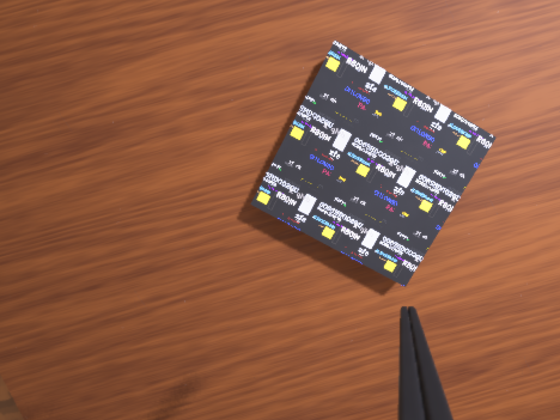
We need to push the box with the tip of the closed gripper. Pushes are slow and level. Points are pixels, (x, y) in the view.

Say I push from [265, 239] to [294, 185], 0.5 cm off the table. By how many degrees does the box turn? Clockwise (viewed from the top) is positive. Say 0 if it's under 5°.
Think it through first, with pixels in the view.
In the view, it goes mostly up.
The center of mass is at [372, 170].
The push's line passes left of the center of mass.
Pushing up, left of the center of mass, turns it clockwise.
Answer: 10
